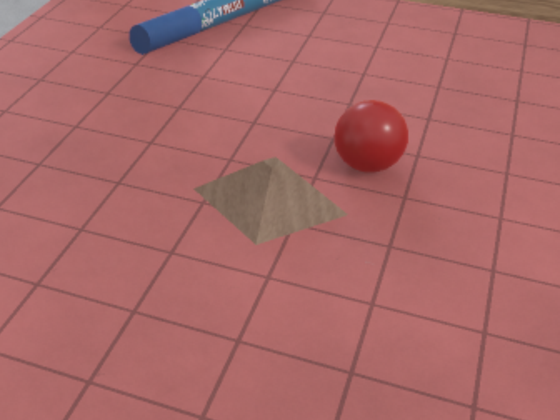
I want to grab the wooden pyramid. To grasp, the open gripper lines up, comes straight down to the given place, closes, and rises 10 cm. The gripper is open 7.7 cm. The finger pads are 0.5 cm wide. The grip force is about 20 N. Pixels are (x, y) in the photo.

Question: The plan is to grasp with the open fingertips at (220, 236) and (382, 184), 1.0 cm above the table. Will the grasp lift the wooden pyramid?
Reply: No
